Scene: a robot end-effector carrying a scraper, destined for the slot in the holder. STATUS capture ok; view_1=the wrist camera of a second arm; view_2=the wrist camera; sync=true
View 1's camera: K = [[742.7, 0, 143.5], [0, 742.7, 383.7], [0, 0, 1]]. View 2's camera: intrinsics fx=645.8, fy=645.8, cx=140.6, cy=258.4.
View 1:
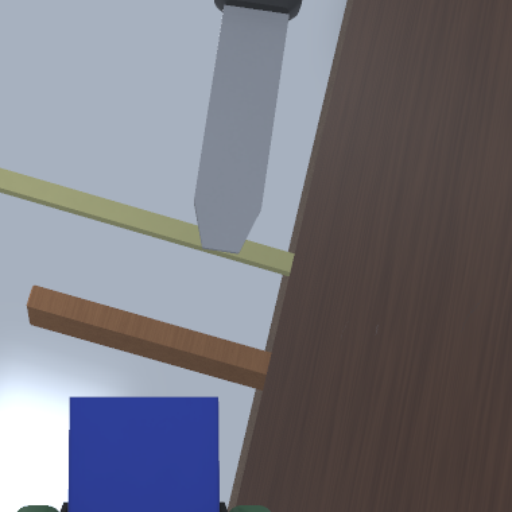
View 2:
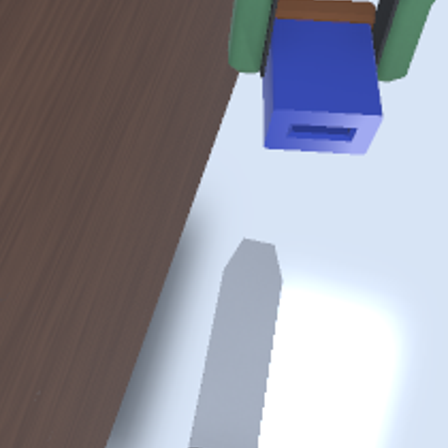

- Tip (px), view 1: x=220, y=250
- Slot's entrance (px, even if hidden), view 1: x=143, y=400
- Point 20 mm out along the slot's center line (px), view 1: x=143, y=277
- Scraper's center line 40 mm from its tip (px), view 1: x=253, y=30
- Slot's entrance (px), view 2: x=321, y=132
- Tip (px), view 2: x=258, y=242
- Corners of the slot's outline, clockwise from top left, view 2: x=293, y=127, x=351, y=131, x=348, y=138, x=291, y=134
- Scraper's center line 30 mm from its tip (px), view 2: x=234, y=382
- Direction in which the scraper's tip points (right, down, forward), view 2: [0.23, -0.85, 0.47]
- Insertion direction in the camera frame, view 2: [0.08, -0.87, 0.49]
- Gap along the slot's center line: 25.7 mm
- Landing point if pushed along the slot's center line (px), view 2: x=257, y=141
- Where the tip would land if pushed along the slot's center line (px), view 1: x=222, y=402

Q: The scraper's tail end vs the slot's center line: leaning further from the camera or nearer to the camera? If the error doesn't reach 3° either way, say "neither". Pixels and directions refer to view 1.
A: neither

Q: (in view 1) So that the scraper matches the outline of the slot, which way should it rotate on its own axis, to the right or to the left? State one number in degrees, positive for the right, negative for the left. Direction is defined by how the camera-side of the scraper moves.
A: 0

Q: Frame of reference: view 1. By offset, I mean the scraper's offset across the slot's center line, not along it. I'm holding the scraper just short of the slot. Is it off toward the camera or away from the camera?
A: It's off away from the camera.

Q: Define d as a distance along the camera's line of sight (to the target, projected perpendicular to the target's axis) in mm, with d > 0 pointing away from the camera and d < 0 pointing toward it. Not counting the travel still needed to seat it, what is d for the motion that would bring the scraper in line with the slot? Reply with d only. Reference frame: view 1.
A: -5.0

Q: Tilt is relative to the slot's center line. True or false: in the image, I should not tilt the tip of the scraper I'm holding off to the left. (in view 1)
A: True

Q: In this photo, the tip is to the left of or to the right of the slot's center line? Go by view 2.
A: Left

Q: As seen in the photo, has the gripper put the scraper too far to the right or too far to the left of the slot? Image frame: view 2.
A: It has put it too far to the left.
